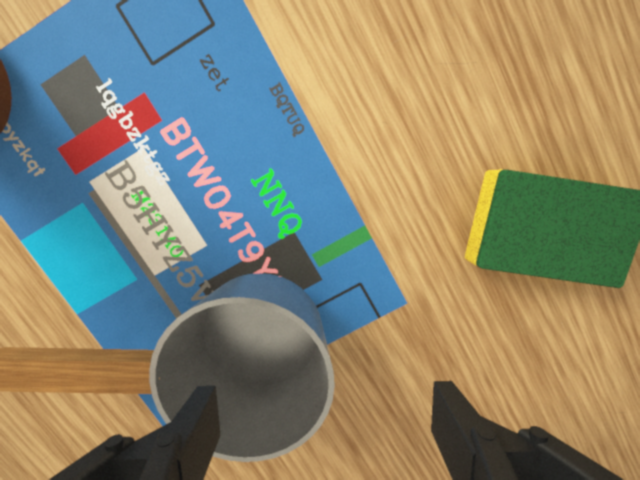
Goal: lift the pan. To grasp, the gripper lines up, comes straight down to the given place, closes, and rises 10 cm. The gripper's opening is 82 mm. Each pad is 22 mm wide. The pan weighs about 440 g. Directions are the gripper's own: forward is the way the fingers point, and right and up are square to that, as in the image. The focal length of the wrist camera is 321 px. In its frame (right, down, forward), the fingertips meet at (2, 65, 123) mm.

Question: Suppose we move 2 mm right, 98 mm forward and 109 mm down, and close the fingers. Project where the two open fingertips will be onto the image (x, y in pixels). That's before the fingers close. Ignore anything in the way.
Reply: (274, 443) and (383, 441)

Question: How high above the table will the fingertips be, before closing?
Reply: 33 mm

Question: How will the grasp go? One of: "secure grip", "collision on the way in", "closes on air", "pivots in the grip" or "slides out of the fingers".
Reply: closes on air

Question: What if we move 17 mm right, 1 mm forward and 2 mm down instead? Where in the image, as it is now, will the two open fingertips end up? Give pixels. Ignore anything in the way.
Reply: (262, 412) and (474, 408)

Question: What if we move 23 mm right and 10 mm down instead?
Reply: (278, 432) and (489, 428)

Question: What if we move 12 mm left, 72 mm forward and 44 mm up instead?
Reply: (229, 254) and (371, 251)

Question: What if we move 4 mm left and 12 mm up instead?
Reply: (204, 383) and (422, 379)

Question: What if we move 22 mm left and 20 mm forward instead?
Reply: (183, 380) and (367, 376)

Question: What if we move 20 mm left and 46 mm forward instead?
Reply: (207, 348) and (363, 345)

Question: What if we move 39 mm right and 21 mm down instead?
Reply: (321, 456) and (528, 452)
